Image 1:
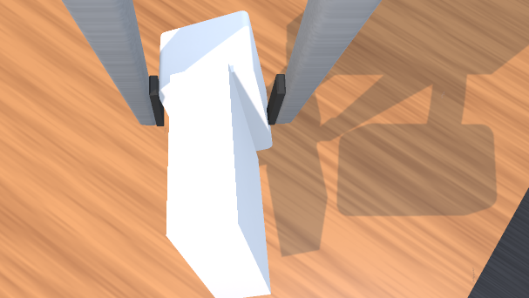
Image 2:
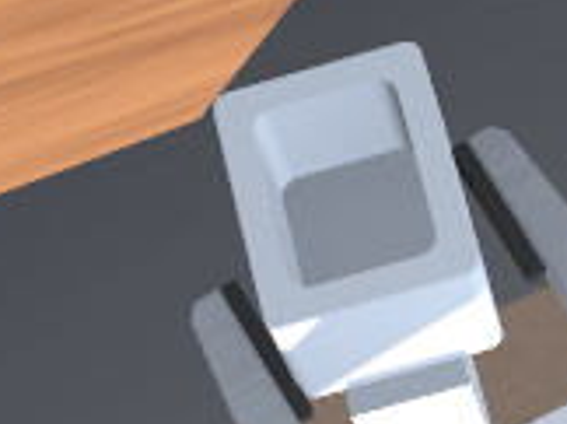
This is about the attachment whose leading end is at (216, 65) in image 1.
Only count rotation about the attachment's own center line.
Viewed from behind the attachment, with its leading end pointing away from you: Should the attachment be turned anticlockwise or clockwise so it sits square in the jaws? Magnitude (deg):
17° clockwise
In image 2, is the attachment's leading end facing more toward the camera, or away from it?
toward
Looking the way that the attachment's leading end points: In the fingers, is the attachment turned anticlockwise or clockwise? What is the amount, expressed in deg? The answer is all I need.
17° anticlockwise
